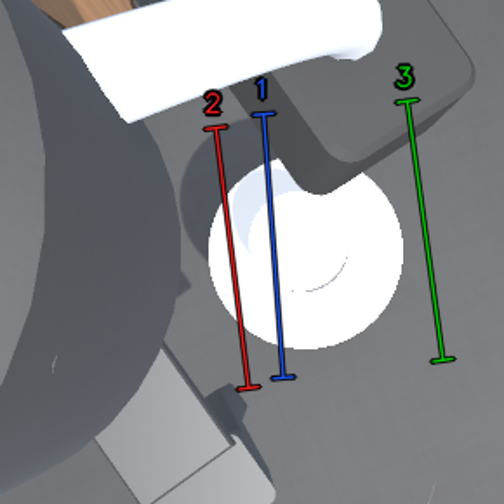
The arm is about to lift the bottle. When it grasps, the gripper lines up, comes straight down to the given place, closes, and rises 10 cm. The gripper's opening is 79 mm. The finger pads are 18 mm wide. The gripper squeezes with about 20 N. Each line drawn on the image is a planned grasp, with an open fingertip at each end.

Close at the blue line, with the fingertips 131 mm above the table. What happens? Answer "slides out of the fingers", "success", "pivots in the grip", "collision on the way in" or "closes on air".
success
